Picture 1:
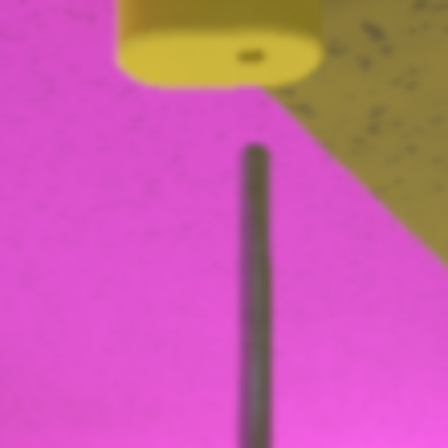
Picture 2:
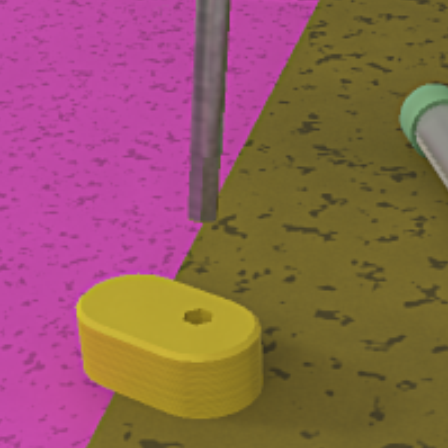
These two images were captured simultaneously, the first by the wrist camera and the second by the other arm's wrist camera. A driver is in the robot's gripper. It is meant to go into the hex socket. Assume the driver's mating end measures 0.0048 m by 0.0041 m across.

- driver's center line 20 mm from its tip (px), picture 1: [254, 274]
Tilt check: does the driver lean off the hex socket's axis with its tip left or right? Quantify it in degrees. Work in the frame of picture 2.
6° left
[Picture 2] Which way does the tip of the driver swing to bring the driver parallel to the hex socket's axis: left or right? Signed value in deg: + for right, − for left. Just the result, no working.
6
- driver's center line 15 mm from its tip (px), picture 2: [207, 118]
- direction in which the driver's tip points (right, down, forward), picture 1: [0.00, -0.94, 0.35]
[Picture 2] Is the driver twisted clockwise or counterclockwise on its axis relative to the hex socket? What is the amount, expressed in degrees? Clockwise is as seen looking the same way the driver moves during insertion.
Hard to tell from this view: somewhere between 20° clockwise and 13° counterclockwise. A closer look or another angle would help.
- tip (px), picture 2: [202, 219]
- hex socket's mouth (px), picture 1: [251, 56]
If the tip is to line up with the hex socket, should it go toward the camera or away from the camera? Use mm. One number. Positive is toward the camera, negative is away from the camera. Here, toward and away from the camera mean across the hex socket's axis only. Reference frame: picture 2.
2
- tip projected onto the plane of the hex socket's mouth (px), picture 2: [208, 309]
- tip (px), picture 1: [254, 149]
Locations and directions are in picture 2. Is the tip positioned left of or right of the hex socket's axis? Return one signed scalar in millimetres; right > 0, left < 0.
2
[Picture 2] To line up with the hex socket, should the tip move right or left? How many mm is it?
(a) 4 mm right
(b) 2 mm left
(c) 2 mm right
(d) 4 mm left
b
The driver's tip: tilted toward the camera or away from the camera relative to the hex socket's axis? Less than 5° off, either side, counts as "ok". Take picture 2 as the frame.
toward
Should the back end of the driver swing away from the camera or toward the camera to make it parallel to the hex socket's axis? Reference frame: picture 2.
toward
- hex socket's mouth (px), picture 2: [198, 316]
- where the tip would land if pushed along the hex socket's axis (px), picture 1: [251, 48]
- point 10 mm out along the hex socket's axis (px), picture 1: [253, 120]
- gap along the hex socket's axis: 16 mm
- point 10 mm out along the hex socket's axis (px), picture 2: [194, 259]
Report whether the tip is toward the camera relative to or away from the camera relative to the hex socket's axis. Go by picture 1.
toward
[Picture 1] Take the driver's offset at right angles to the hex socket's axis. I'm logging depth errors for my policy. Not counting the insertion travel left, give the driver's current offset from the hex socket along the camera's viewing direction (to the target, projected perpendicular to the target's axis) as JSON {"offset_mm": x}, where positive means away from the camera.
{"offset_mm": -3}
